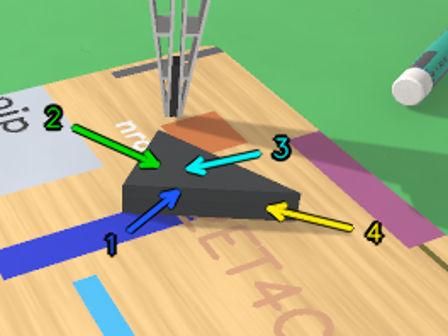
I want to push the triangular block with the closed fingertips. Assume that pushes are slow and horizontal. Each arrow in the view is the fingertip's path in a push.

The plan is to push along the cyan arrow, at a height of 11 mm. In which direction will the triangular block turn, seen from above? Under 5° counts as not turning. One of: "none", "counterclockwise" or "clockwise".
counterclockwise
